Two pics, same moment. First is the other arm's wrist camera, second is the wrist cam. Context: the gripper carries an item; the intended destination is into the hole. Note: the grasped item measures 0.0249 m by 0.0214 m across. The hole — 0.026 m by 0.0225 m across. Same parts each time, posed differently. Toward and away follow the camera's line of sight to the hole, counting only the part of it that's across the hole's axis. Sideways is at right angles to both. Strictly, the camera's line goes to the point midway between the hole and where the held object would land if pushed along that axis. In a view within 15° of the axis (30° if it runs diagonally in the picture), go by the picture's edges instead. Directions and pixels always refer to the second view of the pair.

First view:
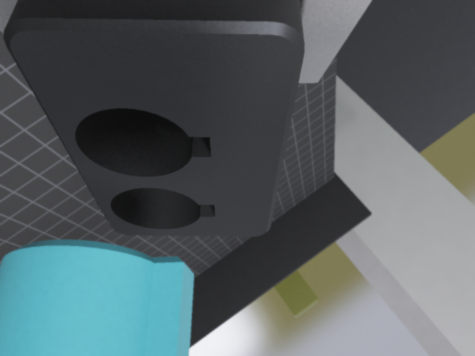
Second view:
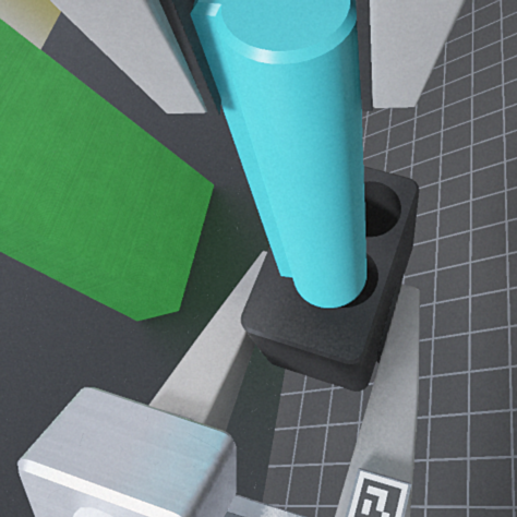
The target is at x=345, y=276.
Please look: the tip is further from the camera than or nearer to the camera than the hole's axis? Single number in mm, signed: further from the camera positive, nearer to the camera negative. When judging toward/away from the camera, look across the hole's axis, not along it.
-9.4
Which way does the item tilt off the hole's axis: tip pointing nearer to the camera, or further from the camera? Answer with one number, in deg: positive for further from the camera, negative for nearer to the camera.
-2
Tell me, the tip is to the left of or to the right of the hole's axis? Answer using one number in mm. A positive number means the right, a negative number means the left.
-4.7
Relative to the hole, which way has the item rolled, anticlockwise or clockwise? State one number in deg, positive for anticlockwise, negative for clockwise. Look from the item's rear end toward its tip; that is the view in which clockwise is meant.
9
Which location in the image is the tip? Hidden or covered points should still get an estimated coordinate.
x=330, y=275
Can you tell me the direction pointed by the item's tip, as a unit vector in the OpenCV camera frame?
[0.04, 0.42, 0.91]
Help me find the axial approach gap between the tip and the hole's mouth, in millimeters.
27.8 mm

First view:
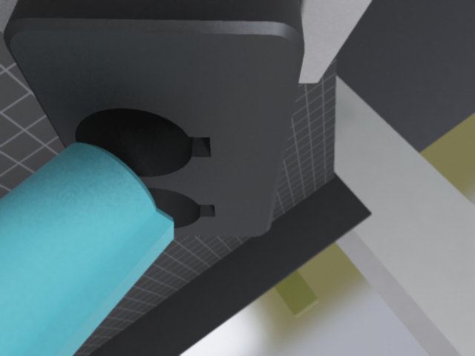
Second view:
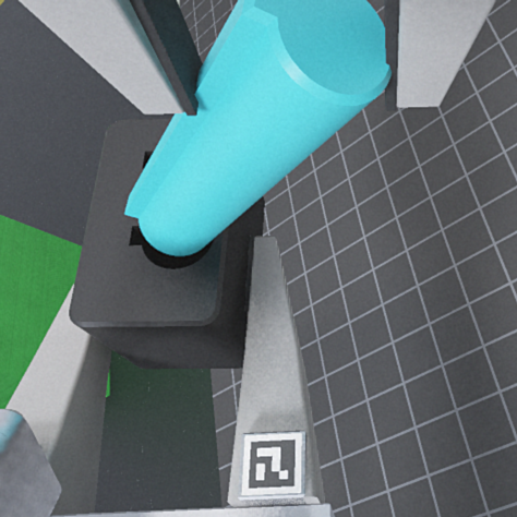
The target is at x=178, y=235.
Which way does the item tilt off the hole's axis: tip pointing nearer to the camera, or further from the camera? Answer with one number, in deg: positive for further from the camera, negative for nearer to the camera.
27
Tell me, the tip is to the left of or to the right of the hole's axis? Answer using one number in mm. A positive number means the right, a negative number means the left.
2.0
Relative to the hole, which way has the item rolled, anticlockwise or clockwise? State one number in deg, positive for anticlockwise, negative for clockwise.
-5
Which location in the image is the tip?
x=176, y=220
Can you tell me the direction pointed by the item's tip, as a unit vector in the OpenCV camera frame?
[-0.48, 0.22, 0.85]
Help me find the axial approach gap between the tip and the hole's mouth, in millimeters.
9.0 mm

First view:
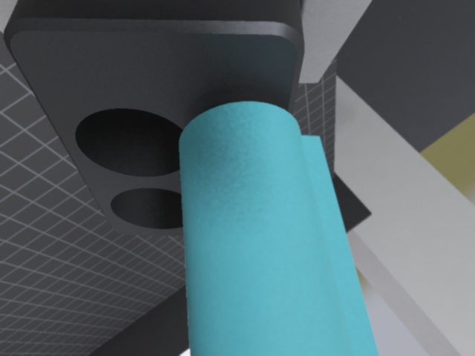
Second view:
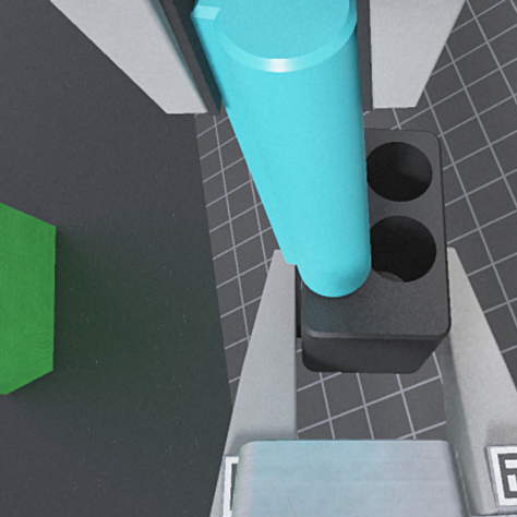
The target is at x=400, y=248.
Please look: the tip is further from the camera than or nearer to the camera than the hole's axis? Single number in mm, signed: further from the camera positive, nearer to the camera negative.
-11.4
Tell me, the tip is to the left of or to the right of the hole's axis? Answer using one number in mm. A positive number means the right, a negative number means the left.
-18.1
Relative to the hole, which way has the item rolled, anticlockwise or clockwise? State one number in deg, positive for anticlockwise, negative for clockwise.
-11
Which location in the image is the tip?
x=335, y=263
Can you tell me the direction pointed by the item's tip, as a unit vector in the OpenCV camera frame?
[0.05, 0.38, 0.92]
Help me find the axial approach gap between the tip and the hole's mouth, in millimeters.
2.7 mm

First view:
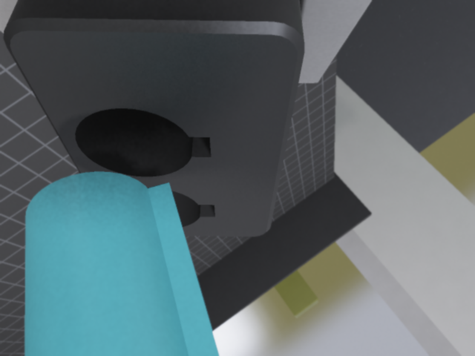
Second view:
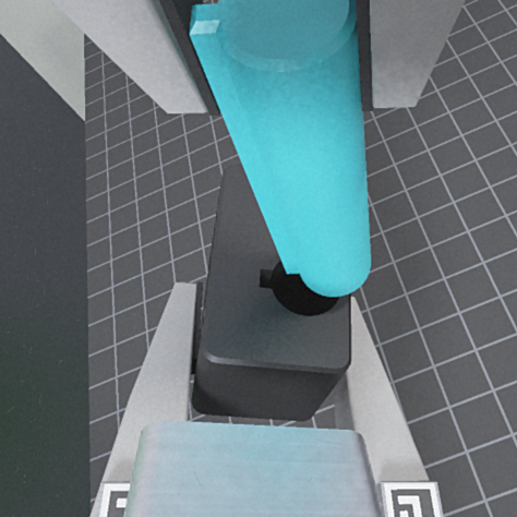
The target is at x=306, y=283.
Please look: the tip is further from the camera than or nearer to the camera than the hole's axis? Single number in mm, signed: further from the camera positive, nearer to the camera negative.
2.1
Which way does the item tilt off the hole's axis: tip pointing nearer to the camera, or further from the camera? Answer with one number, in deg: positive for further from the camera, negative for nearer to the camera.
15
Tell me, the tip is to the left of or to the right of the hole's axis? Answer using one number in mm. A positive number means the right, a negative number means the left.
5.3
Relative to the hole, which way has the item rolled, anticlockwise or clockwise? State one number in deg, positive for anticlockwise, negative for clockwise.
2
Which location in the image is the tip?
x=335, y=263
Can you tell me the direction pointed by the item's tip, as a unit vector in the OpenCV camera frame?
[0.05, 0.38, 0.92]
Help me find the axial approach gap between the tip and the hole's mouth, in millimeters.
13.9 mm

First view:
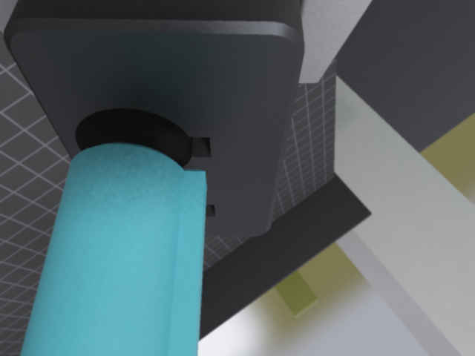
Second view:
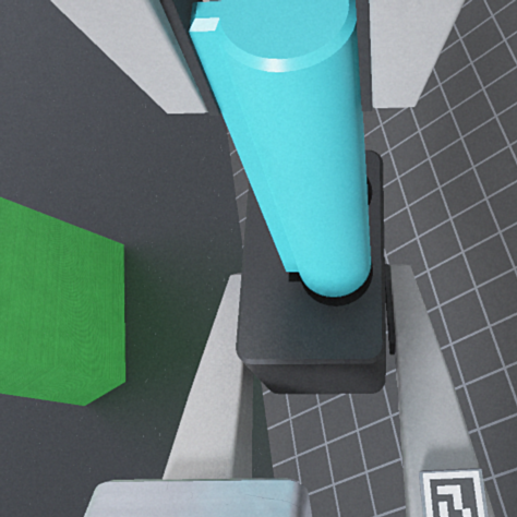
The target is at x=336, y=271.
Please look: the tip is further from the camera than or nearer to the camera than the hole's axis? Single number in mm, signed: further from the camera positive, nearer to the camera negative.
0.0
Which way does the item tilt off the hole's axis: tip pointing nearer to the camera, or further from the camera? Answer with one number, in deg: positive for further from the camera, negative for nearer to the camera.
0
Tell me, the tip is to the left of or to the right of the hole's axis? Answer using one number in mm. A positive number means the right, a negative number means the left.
0.0
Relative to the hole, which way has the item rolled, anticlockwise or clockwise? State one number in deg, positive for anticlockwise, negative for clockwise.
0
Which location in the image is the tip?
x=334, y=263
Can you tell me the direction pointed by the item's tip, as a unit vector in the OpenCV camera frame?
[0.05, 0.38, 0.92]
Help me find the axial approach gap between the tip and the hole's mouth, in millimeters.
6.1 mm
